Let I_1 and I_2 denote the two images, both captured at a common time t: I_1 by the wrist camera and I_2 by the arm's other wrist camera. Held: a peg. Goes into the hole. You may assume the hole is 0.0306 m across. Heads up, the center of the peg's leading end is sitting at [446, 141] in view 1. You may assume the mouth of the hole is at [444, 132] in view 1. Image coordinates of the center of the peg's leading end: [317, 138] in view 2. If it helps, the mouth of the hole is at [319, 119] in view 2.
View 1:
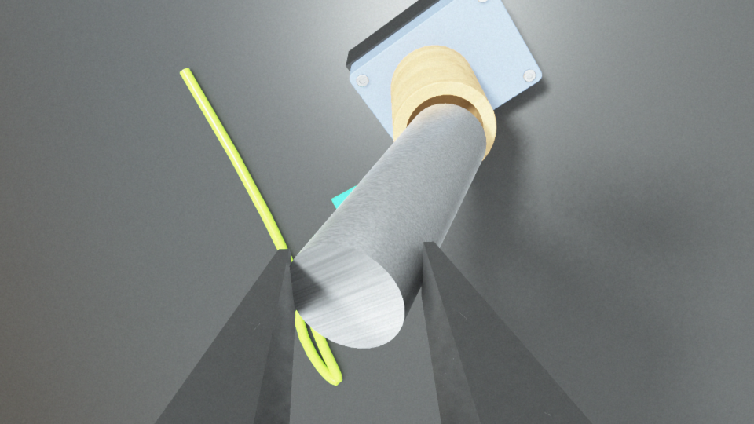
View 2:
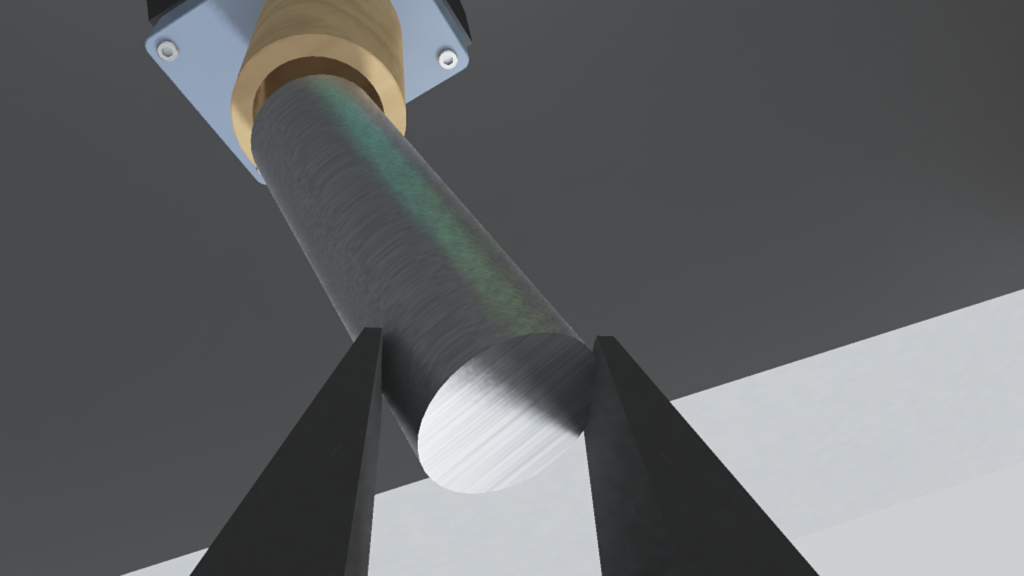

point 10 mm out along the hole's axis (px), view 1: [447, 142]
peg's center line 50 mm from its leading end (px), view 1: [406, 202]
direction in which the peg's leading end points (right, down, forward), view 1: [0.35, -0.48, 0.80]
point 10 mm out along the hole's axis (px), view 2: [316, 137]
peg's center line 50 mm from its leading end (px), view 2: [395, 248]
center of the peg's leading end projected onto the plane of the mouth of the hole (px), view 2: [320, 120]
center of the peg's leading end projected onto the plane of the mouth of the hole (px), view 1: [444, 132]
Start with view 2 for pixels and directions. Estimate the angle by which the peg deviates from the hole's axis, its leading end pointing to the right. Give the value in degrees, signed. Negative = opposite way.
-20
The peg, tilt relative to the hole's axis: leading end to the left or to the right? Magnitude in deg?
left, 20°
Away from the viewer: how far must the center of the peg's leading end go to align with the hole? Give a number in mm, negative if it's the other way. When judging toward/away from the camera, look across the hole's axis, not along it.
0
